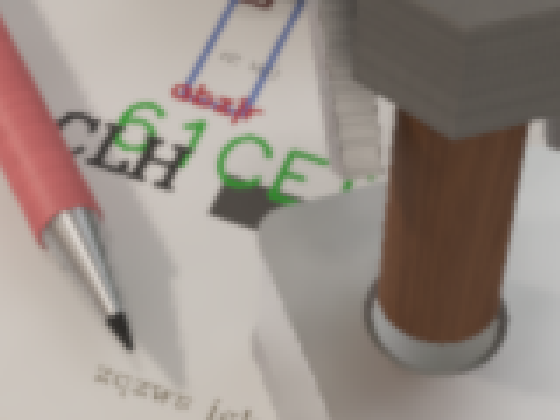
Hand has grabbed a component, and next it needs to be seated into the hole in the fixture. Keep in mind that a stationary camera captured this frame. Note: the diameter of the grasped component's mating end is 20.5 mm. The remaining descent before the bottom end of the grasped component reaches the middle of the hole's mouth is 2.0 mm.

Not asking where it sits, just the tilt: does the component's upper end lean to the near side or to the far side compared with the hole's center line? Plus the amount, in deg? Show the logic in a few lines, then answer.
Tip at (437, 303)
50 mm back along its center line: (465, 87)
If it were straight, that would be at (474, 114)
The difference has a component of 26.0 px to the far side
At about 5.19 px/mm, that's 26.0 / 5.19 = 5.0 mm
Its upper end leans asin(5.0 / 50) = 6° that way, so its tip points to the near side
So: Far side, 6 deg
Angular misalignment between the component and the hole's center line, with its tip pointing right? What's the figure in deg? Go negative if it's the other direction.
2
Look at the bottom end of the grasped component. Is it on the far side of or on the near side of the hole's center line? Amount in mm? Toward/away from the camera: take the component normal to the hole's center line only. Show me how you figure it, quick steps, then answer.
Tip at (437, 303), hole at (436, 314)
Gap along the axis ≈ 2.0 mm
Pushed straight in, it lands at (436, 310)
Its miss has a component of 4.2 px to the far side
Scale that way ≈ 4.92 px/mm
Offset = 4.2 / 4.92 = 0.9 mm
So: Far side, 0.9 mm
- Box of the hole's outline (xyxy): [373, 263, 498, 367]
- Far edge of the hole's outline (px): (445, 264)
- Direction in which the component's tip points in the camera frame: [-0.02, 0.66, 0.75]
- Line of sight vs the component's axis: 40 deg
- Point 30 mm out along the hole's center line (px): (457, 208)
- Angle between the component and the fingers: 39 deg
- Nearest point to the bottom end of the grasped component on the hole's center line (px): (437, 308)
